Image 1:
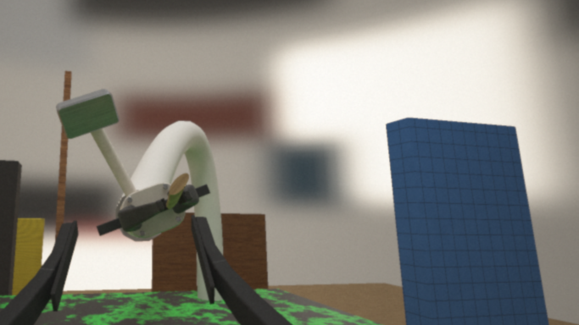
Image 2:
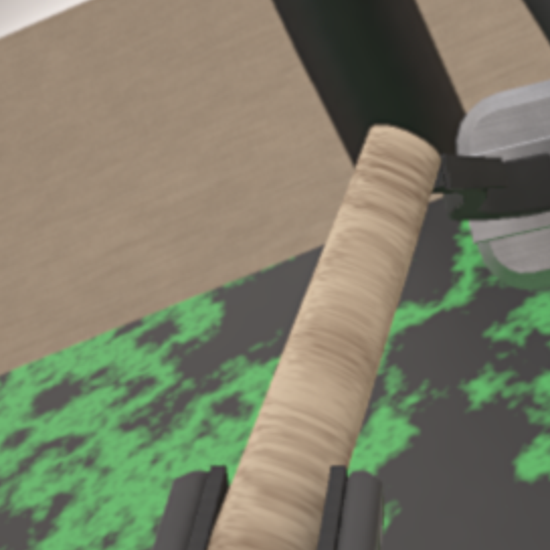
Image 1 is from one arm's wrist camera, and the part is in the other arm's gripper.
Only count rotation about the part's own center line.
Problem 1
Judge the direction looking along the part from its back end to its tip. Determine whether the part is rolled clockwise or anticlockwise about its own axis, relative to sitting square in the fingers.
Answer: clockwise
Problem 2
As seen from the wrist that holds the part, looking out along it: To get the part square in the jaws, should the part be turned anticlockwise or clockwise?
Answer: anticlockwise
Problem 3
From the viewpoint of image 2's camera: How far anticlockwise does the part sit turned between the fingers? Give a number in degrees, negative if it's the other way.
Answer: -27
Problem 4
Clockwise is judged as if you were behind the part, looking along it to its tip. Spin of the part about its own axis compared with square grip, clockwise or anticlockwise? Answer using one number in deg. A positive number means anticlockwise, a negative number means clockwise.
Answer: -27
